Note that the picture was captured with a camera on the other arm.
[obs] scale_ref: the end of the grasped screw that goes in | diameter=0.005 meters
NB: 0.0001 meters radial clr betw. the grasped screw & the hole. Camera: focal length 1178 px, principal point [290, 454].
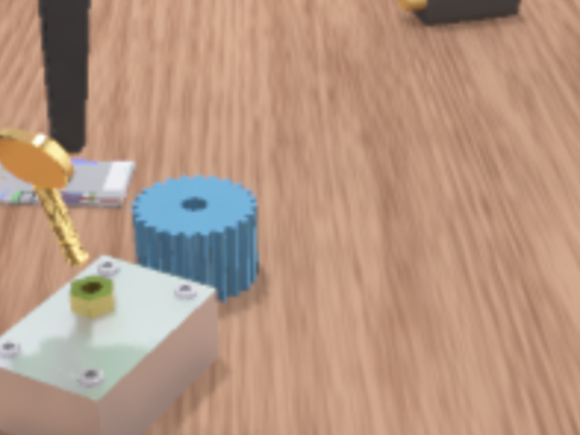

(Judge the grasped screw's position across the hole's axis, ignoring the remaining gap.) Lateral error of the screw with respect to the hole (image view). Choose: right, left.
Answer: Left

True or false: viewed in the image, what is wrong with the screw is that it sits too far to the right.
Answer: False

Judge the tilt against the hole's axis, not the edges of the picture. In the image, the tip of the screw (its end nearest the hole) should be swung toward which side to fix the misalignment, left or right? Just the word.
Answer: left

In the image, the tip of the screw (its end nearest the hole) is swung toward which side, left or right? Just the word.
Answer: right

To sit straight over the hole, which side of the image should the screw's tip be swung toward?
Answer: Left

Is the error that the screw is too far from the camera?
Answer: Yes

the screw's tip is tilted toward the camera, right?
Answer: no

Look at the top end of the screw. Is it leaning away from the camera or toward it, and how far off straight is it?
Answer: Toward the camera, 14 degrees
